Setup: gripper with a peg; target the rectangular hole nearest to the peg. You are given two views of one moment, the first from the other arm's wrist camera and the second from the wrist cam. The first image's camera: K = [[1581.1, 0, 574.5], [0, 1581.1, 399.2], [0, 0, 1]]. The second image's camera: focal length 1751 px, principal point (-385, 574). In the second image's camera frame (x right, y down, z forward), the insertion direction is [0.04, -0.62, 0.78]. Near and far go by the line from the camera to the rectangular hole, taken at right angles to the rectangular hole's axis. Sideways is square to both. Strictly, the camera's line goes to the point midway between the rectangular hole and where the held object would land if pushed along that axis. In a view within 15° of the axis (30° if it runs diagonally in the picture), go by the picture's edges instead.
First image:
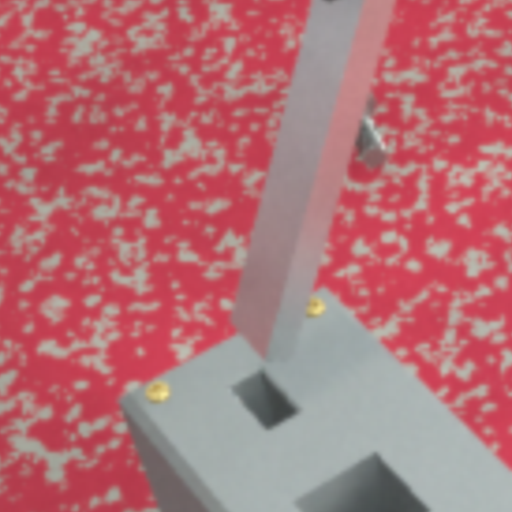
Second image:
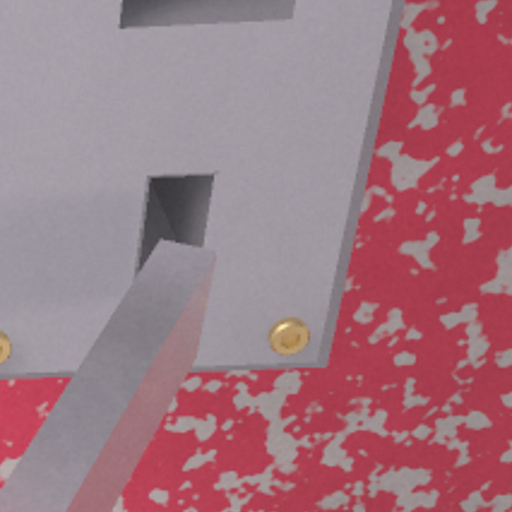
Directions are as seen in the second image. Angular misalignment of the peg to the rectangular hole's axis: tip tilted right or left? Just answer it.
Right

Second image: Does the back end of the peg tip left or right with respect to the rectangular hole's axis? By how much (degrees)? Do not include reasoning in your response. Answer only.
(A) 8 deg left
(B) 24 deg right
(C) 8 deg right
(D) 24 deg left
D

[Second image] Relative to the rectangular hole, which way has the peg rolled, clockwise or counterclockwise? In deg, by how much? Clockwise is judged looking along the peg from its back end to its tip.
2 deg clockwise

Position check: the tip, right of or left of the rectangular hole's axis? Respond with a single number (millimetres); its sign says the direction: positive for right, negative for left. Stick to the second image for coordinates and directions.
-2

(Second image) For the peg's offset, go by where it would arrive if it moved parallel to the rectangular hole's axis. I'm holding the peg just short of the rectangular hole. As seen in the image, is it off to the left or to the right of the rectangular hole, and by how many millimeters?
To the left, 2 mm
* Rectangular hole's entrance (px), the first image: (263, 398)
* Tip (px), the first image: (259, 343)
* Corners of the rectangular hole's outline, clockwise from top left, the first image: (227, 385), (259, 368), (298, 410), (266, 429)
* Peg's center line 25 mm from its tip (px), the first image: (296, 208)
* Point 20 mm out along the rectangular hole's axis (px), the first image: (240, 313)
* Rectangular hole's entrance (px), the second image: (175, 235)
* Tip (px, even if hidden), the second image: (181, 295)
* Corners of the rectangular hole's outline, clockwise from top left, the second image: (151, 179), (215, 176), (198, 288), (136, 291)
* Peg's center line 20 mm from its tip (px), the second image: (117, 402)
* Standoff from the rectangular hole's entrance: 12 mm
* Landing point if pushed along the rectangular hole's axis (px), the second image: (156, 236)
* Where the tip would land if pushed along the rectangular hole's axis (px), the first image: (272, 392)
